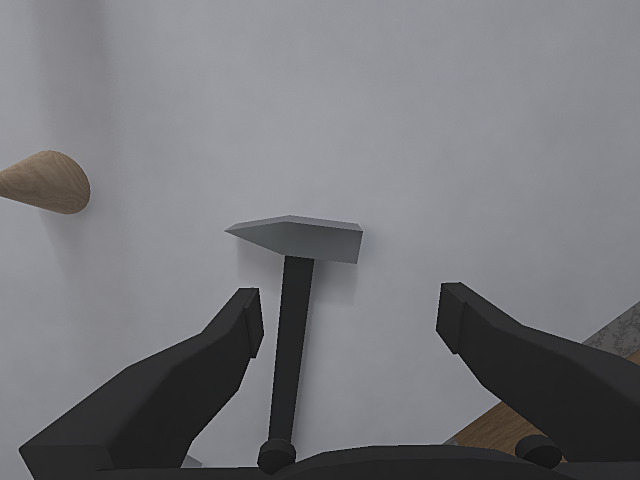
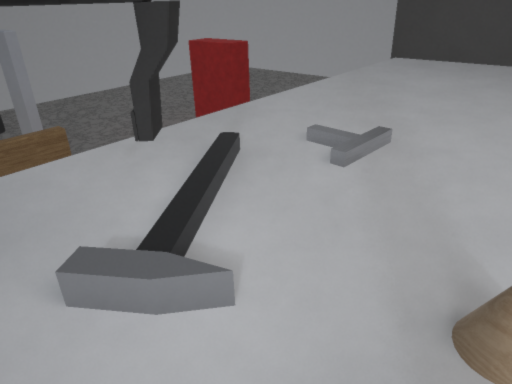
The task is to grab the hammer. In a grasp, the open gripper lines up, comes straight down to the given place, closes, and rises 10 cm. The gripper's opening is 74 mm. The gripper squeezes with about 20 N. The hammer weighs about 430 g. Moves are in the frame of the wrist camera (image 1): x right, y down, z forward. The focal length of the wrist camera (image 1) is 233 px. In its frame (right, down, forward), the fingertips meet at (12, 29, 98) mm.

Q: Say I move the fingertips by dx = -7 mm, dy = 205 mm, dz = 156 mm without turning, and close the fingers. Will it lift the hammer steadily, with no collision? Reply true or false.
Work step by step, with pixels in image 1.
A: Open fingertips: (290, 455) and (358, 454)
Their height above the table: 3 mm
Way in: a finger hits the hammer at (286, 465).
Answer: false

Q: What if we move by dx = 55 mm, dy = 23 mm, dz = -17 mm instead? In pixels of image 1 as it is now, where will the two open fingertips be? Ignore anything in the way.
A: (405, 392) and (619, 388)

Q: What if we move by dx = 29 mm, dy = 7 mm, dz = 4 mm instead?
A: (330, 324) and (499, 320)

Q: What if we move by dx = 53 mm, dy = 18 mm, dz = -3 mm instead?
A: (389, 356) and (571, 352)

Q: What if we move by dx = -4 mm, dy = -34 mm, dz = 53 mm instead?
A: (275, 233) and (389, 230)

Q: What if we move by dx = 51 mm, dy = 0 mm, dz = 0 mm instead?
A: (381, 311) and (558, 307)

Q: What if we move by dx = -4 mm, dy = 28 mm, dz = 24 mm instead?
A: (266, 350) and (406, 347)

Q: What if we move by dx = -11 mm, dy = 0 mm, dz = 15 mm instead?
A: (246, 302) and (398, 298)
